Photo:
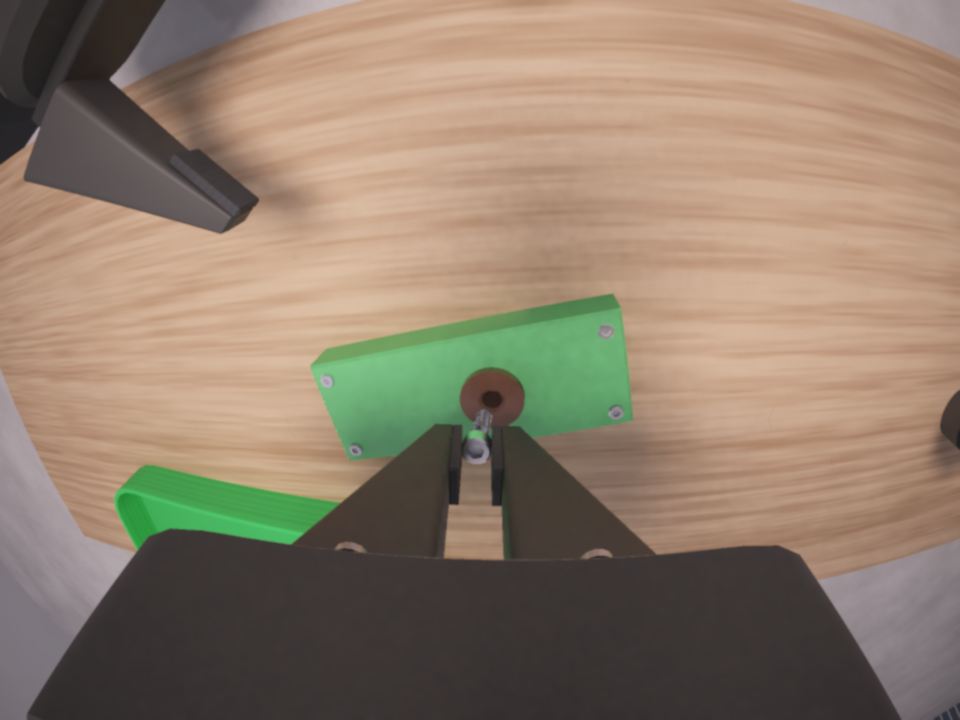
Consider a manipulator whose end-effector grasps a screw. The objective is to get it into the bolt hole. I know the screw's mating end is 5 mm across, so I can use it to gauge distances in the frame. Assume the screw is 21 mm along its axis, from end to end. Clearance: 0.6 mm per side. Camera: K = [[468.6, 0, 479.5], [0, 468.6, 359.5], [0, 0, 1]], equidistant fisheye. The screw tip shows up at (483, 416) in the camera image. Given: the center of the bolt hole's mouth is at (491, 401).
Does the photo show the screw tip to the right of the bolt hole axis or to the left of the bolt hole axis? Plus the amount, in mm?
Left, 2 mm

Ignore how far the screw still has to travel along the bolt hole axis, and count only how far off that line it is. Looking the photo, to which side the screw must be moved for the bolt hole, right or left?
Right

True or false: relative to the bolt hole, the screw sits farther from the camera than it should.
True

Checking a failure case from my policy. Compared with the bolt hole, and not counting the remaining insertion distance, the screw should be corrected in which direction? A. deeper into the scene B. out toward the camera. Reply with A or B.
B

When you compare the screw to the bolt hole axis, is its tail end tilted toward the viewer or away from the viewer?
Toward

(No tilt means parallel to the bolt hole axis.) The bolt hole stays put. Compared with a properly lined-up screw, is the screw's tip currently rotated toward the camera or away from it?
The tip is rotated 6° away from the camera.

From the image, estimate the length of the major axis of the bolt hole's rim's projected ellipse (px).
21 px

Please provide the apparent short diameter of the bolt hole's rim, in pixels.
18 px

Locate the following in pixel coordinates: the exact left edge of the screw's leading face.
(475, 415)

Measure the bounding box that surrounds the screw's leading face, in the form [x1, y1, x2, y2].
[475, 409, 491, 423]

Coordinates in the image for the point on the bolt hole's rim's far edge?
(490, 409)

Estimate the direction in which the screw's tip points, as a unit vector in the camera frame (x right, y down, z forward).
[0.10, -0.32, 0.94]

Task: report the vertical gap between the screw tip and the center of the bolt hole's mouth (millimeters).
4 mm

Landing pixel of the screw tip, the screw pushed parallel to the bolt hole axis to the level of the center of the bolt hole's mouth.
(484, 409)

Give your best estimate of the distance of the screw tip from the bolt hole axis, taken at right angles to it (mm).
4 mm
